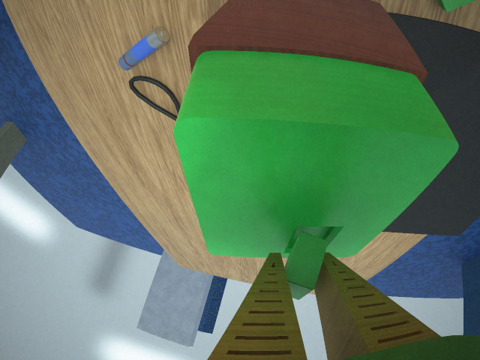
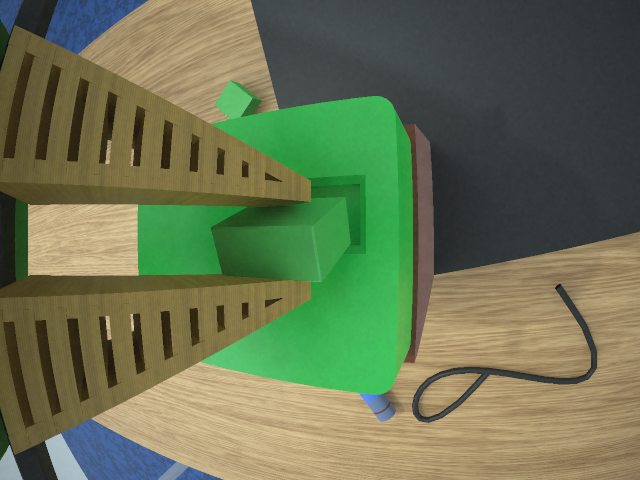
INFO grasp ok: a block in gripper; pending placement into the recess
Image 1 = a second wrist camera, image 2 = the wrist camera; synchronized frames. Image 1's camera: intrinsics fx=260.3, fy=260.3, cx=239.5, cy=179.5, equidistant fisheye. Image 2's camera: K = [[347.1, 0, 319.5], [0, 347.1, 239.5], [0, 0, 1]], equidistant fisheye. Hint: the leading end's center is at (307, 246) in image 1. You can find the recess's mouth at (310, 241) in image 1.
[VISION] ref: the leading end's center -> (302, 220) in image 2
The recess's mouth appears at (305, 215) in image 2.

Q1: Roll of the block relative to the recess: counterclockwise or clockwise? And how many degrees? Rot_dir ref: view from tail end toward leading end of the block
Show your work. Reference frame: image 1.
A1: Across its leading end, its midline runs from (295, 241) to (320, 250)
Matched to the recess, that would run from (295, 241) to (320, 250)
So it's rolled about 0°
Answer: 0 deg
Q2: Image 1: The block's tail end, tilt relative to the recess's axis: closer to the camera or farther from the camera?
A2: Closer
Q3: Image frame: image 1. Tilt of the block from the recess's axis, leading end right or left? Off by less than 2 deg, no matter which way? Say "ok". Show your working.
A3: Leading end at (307, 246)
20 mm back along its center line: (293, 289)
If it were straight, that would be at (310, 291)
The difference has a component of 16.9 px left
At about 2.48 px/mm, that's 16.9 / 2.48 = 6.8 mm
Its tail end leans asin(6.8 / 20) = 20° that way, so its leading end points right
Answer: Right
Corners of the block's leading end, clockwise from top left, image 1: (301, 230), (328, 240), (313, 259), (290, 251)
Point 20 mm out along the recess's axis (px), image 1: (313, 286)
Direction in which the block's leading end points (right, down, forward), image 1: [0.40, -0.75, 0.53]
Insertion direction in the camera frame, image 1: [0.04, -0.82, 0.57]
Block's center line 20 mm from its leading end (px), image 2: (264, 252)
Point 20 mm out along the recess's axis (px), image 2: (266, 210)
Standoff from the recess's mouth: 2.2 mm
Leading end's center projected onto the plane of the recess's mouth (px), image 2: (306, 221)
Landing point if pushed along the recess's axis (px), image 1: (307, 241)
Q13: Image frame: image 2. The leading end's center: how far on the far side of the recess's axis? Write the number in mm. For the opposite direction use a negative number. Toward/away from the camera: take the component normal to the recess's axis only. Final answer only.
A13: -0.4
